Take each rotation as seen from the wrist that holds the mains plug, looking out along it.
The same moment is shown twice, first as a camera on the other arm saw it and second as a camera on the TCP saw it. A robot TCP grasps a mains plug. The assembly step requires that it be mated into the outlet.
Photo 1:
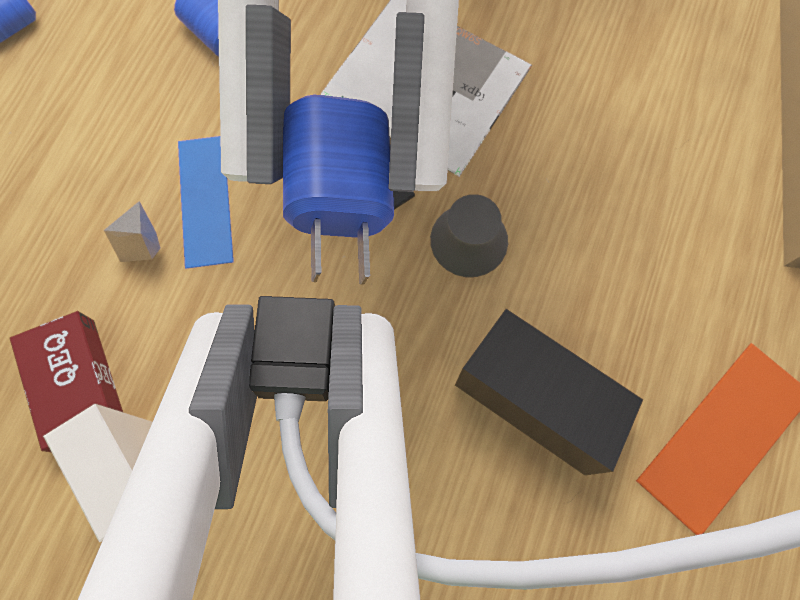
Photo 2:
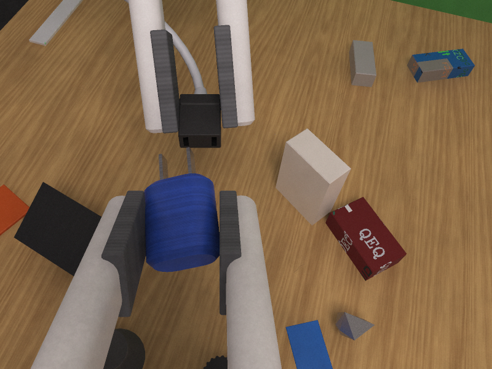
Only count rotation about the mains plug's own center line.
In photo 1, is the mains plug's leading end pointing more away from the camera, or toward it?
toward
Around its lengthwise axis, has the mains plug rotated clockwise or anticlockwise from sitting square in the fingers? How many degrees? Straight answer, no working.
16° anticlockwise
